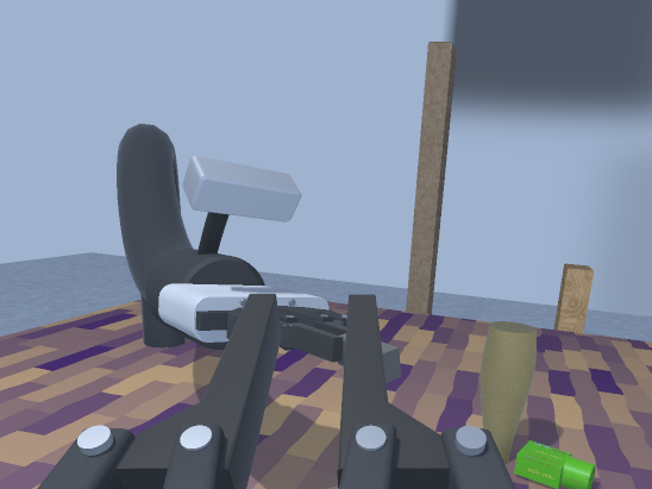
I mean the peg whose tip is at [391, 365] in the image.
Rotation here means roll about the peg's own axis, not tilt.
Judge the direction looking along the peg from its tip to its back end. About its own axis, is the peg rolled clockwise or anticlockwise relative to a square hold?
anticlockwise
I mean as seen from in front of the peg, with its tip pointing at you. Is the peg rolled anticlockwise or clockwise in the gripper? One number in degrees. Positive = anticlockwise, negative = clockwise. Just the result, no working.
14
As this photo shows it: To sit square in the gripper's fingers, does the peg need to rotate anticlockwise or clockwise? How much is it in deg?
clockwise, 14°
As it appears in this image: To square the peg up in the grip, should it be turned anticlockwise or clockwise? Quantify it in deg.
clockwise, 14°
